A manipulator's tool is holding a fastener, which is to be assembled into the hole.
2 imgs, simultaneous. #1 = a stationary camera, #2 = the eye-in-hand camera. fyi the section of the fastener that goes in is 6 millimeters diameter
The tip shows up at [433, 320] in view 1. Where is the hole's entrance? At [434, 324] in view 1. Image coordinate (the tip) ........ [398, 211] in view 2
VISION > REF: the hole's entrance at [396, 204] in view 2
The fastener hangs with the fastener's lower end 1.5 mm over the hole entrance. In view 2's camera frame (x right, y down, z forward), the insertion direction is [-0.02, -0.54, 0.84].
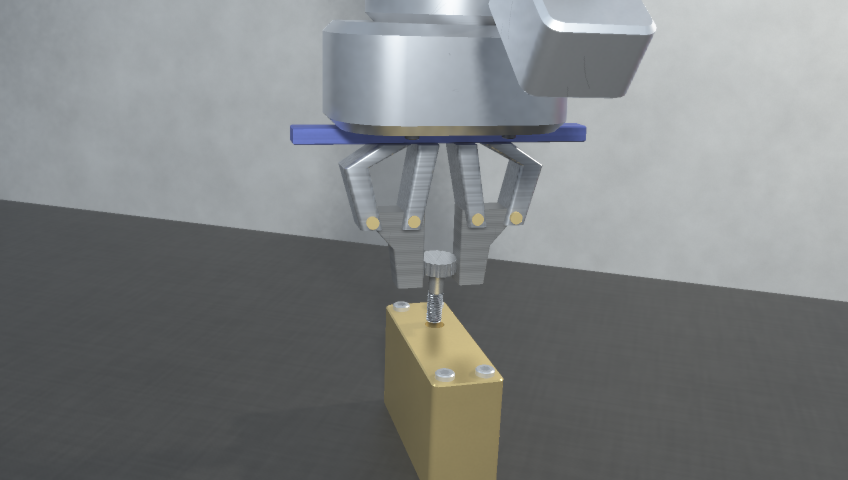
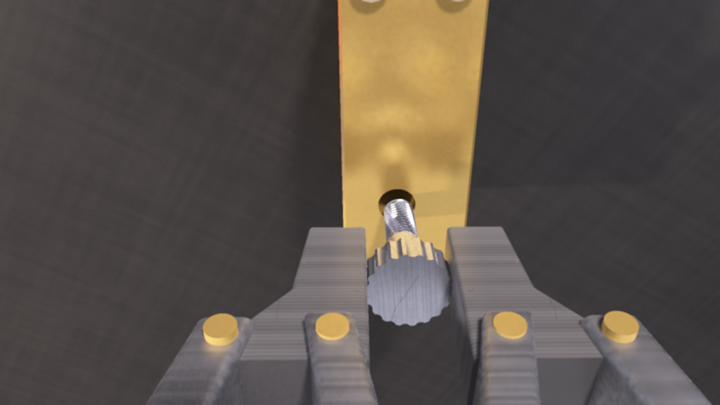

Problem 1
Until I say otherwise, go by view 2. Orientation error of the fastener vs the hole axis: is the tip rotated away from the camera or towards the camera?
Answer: away
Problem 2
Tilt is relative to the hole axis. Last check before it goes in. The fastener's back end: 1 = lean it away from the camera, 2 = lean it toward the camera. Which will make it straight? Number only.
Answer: 1
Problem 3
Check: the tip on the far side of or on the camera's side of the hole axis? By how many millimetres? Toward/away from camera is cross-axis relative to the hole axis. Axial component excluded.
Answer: far side, 0.6 mm
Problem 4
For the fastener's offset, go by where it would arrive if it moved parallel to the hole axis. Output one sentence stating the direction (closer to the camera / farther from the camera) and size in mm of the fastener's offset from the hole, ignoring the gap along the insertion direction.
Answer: The fastener is 0.6 mm farther from the camera.
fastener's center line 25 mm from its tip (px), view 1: [437, 260]
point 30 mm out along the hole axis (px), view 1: [437, 250]
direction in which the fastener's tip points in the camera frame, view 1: [-0.06, 0.93, 0.36]
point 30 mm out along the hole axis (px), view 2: [408, 306]
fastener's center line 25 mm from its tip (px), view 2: [408, 286]
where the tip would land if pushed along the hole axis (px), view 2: [398, 207]
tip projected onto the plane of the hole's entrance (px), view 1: [433, 323]
